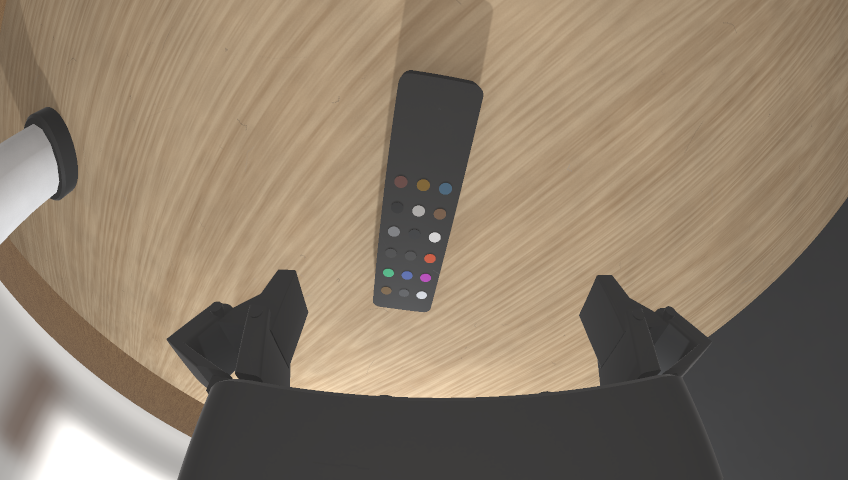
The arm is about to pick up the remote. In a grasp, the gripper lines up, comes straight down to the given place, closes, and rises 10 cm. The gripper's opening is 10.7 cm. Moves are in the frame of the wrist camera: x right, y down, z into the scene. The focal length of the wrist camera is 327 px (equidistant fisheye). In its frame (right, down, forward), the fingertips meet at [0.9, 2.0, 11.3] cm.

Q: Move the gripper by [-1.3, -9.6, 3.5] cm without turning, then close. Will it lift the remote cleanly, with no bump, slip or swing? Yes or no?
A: Yes

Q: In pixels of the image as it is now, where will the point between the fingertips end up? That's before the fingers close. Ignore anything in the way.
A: [416, 85]

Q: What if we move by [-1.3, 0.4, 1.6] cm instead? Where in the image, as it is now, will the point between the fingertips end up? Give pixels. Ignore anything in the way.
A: [413, 300]

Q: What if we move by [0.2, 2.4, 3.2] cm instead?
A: [449, 336]

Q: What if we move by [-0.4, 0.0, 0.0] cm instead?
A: [437, 298]

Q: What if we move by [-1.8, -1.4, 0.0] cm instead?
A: [398, 257]
